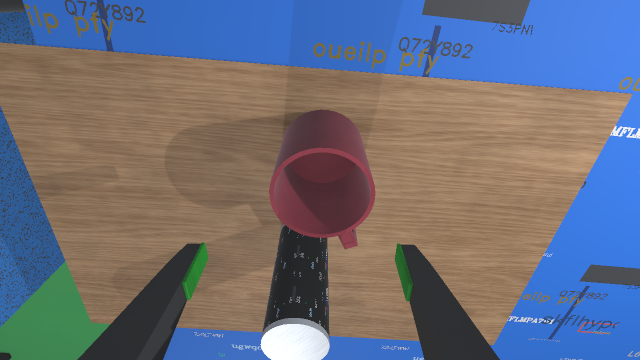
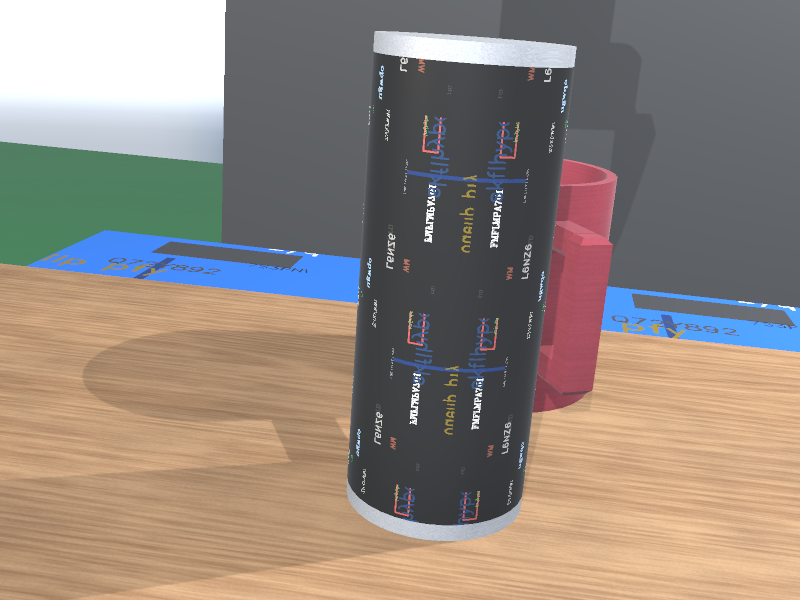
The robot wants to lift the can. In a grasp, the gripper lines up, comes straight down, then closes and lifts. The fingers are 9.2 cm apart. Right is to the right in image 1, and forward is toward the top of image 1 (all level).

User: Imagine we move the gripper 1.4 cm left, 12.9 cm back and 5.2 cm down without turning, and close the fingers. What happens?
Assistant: It's held firmly, and lifts cleanly.

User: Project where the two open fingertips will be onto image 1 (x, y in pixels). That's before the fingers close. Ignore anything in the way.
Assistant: (237, 325) and (348, 326)

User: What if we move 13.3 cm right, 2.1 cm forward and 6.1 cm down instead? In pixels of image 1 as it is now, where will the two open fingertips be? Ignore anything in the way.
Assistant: (446, 158) and (595, 159)

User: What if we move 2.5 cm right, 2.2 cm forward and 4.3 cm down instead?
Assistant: (267, 169) and (429, 170)

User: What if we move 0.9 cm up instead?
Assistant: (201, 262) and (399, 264)

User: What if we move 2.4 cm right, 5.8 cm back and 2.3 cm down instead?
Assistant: (271, 294) and (415, 295)
